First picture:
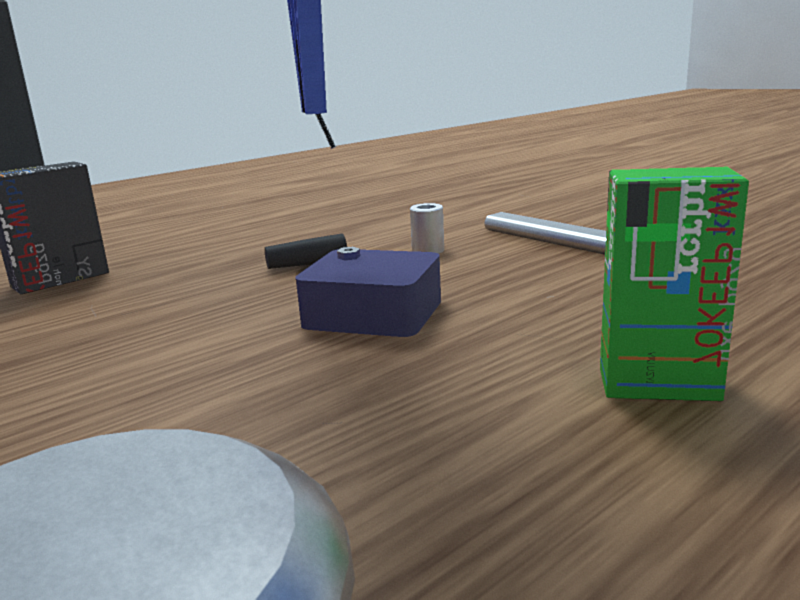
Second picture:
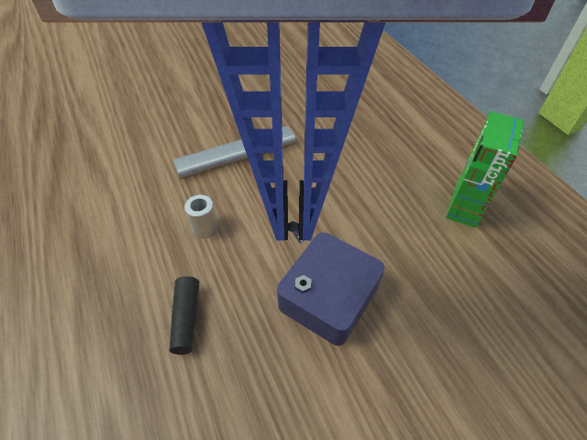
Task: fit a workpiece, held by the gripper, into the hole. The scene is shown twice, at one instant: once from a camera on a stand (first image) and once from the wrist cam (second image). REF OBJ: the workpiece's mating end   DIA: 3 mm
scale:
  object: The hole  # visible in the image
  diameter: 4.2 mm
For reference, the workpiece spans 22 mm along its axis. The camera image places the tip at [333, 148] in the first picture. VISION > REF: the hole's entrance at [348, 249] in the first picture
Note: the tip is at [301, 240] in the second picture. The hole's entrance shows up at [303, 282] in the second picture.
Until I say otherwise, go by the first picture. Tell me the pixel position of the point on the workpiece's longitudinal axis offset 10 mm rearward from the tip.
[323, 126]
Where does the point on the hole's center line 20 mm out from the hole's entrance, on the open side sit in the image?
[344, 206]
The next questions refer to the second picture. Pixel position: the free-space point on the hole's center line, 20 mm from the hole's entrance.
[303, 264]
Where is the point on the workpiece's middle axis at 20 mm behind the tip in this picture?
[293, 227]
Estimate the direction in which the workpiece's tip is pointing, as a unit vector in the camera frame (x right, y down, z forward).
[0.17, 0.32, 0.93]
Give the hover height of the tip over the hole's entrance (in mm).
45.1 mm
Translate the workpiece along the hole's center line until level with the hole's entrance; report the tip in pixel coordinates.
[299, 286]
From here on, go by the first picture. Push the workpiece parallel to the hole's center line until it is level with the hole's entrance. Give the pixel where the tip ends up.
[342, 249]
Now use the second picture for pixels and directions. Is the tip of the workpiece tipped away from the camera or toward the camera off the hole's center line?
away
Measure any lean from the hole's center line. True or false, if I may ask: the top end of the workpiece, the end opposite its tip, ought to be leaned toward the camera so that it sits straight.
False
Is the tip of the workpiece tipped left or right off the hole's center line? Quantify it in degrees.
right, 9°
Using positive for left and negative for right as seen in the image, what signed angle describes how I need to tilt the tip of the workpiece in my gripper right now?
9°
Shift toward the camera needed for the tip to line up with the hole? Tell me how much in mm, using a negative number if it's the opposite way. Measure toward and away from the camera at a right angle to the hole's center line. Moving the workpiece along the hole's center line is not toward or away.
-2.4
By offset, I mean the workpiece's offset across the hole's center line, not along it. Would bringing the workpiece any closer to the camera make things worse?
Yes
